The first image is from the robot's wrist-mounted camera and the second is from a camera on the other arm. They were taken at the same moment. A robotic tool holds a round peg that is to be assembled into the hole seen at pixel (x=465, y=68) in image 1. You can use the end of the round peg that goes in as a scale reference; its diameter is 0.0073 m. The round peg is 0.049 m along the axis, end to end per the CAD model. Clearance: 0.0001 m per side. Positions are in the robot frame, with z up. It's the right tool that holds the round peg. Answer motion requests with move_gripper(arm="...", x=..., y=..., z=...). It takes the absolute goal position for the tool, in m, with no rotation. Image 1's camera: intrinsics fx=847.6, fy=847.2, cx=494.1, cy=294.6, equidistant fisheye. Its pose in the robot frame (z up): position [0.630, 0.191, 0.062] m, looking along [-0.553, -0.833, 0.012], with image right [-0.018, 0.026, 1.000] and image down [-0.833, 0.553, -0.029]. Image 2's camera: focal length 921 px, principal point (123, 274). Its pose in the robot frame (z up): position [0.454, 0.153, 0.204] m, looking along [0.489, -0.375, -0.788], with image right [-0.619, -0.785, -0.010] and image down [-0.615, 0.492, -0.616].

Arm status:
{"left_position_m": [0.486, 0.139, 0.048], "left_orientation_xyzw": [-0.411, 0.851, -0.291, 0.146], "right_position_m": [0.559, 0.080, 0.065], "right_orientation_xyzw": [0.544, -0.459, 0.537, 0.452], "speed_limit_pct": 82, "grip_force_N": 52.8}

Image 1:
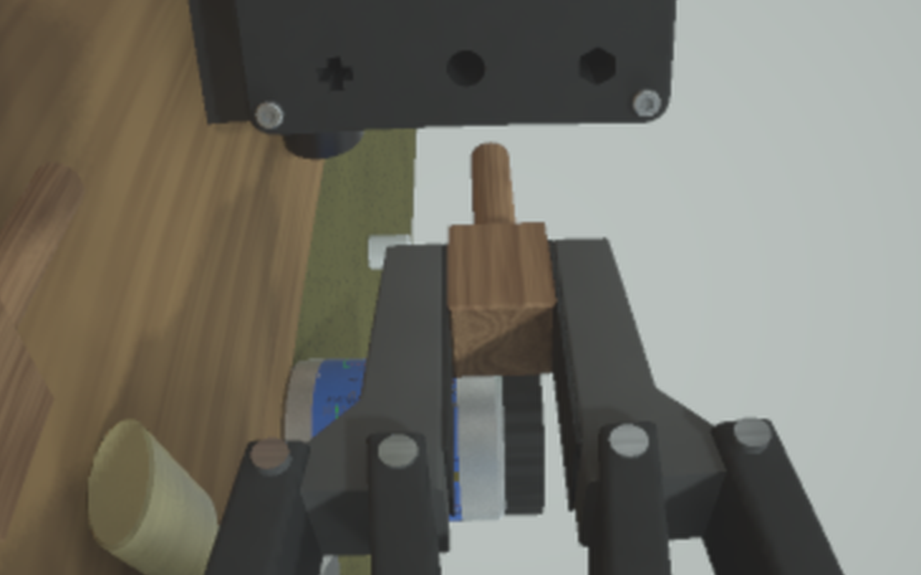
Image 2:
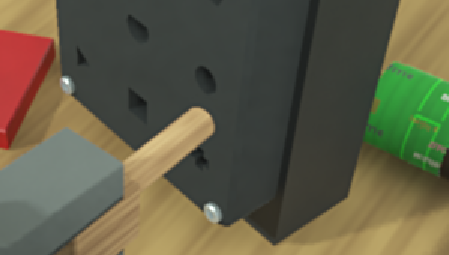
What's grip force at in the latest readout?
52.8 N
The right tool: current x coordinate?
0.559
